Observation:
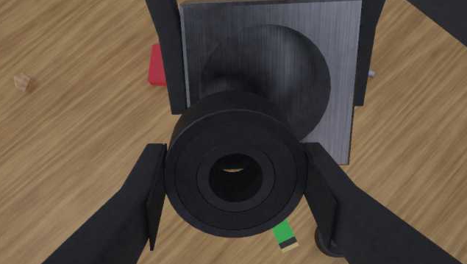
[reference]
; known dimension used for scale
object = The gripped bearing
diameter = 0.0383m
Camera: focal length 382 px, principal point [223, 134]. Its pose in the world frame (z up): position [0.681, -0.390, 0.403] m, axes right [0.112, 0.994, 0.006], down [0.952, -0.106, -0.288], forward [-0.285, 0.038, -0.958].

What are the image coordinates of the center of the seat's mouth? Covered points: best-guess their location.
[265, 92]
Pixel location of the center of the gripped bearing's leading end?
[232, 150]
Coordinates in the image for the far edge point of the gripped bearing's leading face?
[247, 202]
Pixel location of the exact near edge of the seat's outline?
[249, 26]
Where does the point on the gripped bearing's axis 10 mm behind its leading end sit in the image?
[234, 165]
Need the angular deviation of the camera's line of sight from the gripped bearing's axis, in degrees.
24.2
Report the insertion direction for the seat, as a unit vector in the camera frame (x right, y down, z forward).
[-0.03, -0.37, 0.93]
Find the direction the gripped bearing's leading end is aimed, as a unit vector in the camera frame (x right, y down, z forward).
[-0.03, -0.37, 0.93]
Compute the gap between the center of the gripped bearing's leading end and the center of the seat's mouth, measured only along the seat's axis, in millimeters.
2.2
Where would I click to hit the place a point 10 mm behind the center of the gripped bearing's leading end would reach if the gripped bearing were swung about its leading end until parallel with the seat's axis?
[234, 165]
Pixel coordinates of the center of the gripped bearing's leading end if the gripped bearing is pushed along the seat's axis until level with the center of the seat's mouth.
[232, 147]
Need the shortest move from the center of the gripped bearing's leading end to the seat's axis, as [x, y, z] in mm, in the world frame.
[-12.9, 11.0, 10.9]
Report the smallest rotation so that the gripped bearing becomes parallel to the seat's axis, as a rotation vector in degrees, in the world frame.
[0, 0, 0]
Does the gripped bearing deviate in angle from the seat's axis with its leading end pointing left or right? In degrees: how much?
0.0 deg
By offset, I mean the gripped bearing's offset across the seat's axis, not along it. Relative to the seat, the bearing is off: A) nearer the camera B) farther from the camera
B
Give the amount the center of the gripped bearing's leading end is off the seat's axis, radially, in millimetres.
20.2
